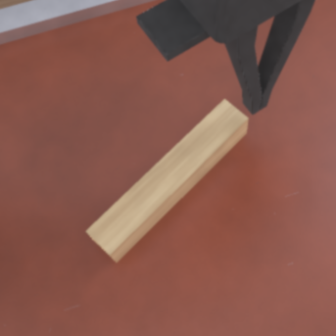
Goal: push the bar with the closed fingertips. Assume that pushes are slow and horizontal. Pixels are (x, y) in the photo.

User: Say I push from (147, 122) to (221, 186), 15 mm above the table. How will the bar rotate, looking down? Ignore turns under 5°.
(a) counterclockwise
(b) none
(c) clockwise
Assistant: c
